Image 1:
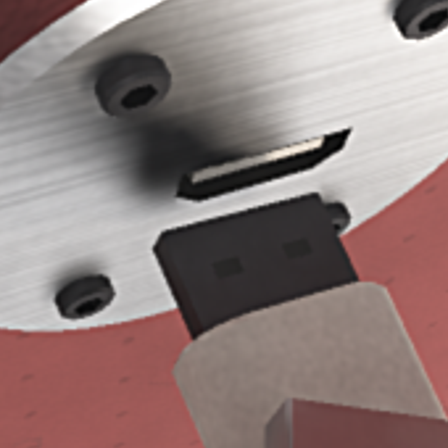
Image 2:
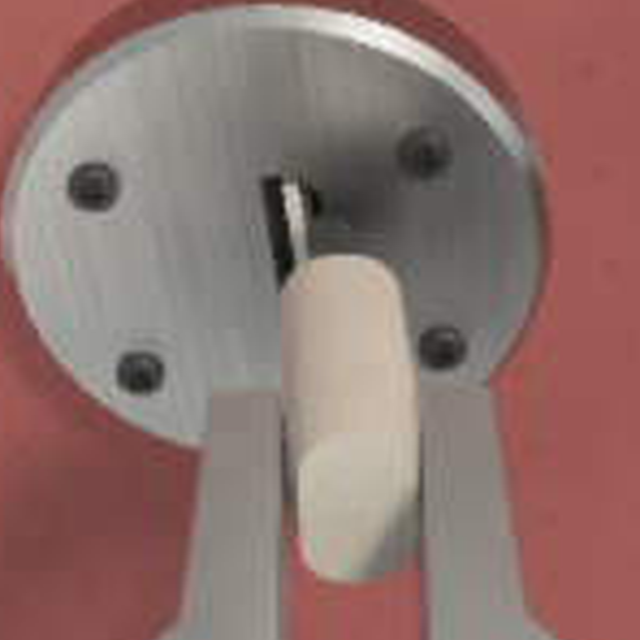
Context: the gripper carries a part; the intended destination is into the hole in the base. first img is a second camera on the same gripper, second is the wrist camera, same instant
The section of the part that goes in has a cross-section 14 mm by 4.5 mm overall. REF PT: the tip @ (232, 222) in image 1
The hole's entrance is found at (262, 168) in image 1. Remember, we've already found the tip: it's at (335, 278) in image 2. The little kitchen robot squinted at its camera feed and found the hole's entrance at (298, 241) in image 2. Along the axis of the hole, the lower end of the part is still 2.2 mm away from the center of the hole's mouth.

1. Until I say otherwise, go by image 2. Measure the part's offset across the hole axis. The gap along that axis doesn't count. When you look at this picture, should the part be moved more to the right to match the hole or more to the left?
left
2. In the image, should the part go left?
Yes
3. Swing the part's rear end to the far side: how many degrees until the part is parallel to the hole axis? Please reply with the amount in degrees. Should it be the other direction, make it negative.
0.7
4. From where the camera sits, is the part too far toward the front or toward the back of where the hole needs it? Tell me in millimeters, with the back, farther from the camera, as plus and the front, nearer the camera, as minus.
+2.5 mm
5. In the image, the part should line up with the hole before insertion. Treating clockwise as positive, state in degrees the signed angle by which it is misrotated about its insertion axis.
+5.7°
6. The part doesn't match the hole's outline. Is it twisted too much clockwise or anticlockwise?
clockwise
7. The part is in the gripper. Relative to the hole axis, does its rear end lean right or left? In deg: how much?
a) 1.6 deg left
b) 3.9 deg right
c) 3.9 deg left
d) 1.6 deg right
b
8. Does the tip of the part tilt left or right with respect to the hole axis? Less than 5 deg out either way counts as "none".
none
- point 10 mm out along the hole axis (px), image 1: (317, 277)
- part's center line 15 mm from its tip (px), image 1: (309, 393)
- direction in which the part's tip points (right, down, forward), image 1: [-0.41, -0.90, 0.17]
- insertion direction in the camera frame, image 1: [-0.42, -0.87, 0.24]
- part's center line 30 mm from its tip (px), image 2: (357, 503)
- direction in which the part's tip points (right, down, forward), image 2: [-0.06, -0.64, 0.77]
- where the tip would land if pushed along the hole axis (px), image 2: (335, 264)
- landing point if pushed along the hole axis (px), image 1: (220, 199)
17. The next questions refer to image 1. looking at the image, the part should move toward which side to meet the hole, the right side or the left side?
the right side
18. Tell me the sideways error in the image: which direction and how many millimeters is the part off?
Left, 4.0 mm
